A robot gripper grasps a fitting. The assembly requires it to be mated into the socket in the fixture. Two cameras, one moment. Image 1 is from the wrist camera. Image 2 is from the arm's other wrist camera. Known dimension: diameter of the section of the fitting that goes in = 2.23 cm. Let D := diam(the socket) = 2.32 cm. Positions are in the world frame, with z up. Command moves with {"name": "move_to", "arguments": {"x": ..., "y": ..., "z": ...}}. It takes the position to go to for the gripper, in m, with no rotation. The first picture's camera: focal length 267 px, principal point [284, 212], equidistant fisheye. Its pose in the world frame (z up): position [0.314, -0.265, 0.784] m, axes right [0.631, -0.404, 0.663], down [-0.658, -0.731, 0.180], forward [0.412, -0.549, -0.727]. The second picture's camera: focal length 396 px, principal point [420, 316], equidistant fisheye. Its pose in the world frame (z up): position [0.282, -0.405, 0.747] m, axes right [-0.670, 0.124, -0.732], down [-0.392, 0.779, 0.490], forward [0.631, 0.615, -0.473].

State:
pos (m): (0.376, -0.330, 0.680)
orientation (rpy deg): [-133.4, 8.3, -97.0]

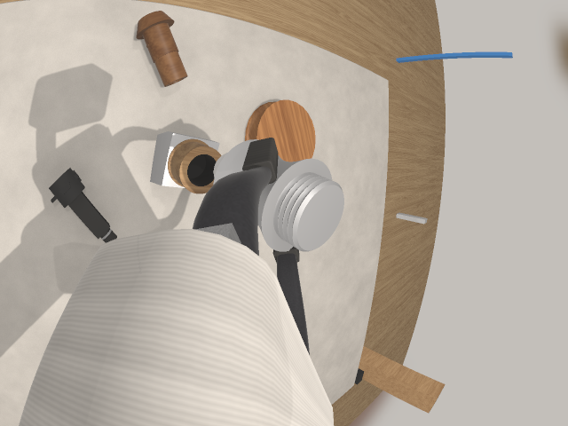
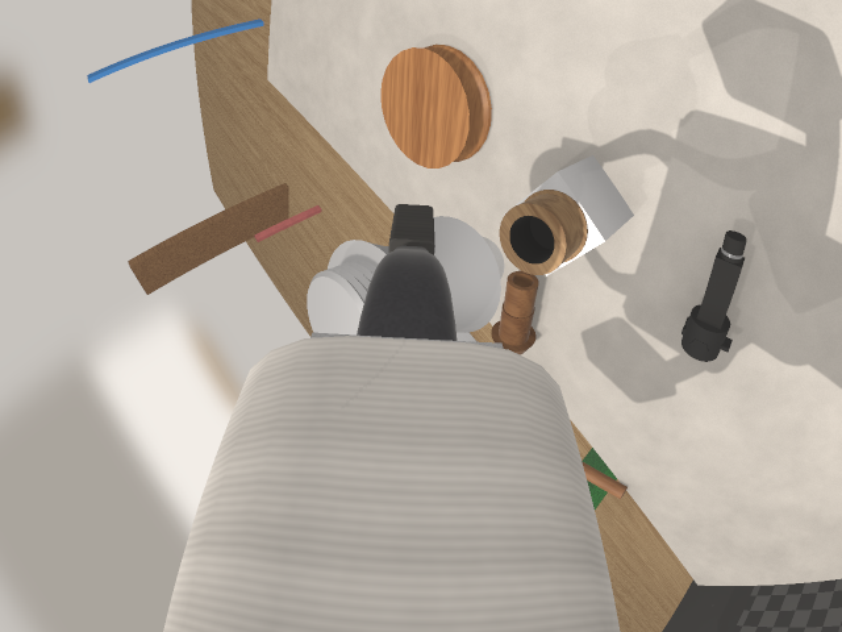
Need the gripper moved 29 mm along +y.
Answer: {"name": "move_to", "arguments": {"x": 0.376, "y": -0.301, "z": 0.680}}
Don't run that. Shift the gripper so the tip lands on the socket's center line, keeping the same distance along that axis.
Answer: {"name": "move_to", "arguments": {"x": 0.368, "y": -0.333, "z": 0.679}}
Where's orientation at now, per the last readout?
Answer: [-133.4, 8.3, -97.0]
